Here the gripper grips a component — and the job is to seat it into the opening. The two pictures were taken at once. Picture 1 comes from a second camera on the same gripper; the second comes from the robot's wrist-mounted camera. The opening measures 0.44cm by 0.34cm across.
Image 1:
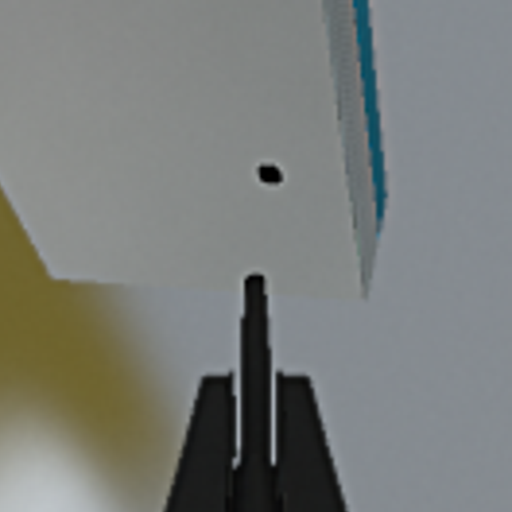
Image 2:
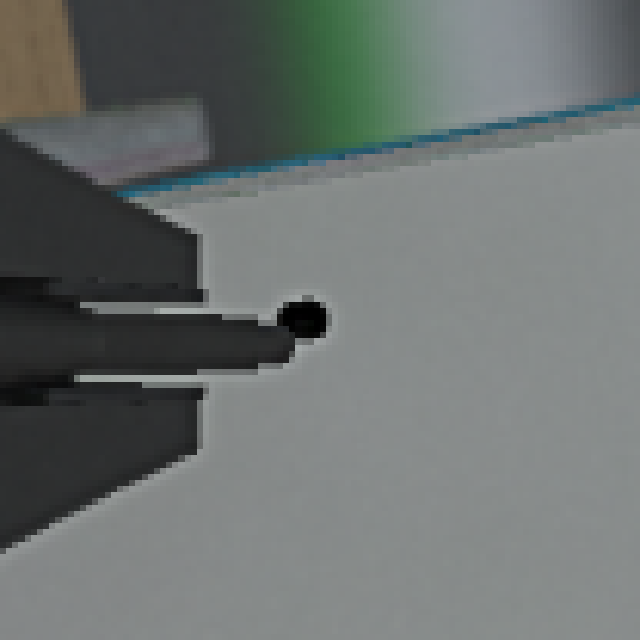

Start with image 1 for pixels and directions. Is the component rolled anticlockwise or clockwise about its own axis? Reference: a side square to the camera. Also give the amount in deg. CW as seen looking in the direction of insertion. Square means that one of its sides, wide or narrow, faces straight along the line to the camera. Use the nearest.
Hard to tell from this view: probably between 46° clockwise and 6° anticlockwise. I'd look again from closer, or from another side.
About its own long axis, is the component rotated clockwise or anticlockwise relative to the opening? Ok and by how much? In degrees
Unclear from this view: probably between 24° clockwise and 6° anticlockwise. A closer look or another angle would help.
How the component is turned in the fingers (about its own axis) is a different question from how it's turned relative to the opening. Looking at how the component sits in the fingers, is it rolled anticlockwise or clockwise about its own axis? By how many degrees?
Can't tell exactly from this view: somewhere between 11° clockwise and 20° anticlockwise. A closer look or another angle would help.
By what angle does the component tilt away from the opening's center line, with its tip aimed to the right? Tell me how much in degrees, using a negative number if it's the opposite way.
-9
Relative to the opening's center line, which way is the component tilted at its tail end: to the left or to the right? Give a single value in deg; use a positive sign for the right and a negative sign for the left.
9
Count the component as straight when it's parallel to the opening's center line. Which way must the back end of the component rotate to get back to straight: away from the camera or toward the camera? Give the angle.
Away from the camera, 18°
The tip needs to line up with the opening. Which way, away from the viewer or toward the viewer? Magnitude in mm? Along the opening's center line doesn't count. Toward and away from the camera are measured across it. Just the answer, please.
1 mm away
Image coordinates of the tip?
(255, 283)
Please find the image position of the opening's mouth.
(269, 174)
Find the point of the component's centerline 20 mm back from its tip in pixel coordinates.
(255, 394)
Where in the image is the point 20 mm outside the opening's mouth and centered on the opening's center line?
(240, 294)
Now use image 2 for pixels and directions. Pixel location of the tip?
(270, 345)
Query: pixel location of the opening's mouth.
(302, 320)
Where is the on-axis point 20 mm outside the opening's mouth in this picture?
(273, 373)
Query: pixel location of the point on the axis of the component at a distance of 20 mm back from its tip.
(140, 343)
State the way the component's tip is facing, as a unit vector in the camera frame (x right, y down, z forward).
[0.52, 0.04, 0.85]
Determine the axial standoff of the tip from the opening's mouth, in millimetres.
18
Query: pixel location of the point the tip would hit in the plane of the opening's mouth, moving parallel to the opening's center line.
(297, 300)
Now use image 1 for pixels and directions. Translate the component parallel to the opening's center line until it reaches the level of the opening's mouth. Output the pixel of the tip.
(281, 174)
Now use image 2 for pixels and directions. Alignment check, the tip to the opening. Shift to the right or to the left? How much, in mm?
0 mm
